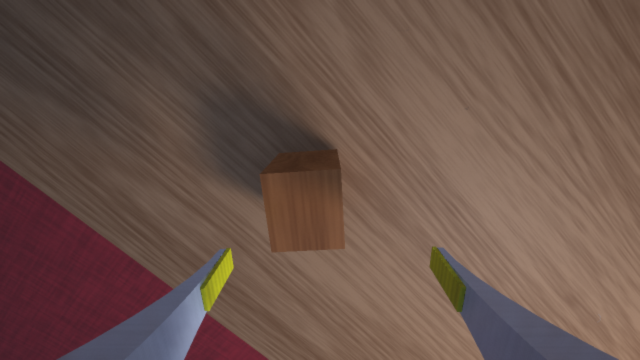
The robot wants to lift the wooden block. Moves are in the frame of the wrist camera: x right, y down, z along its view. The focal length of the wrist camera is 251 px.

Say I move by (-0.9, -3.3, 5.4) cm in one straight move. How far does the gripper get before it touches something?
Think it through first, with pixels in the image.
Path of the gripper's tip: (330, 257) to (313, 180)
Height above the table: 7.1 cm to 1.0 cm
Nothing is in the way.
Answer: All the way
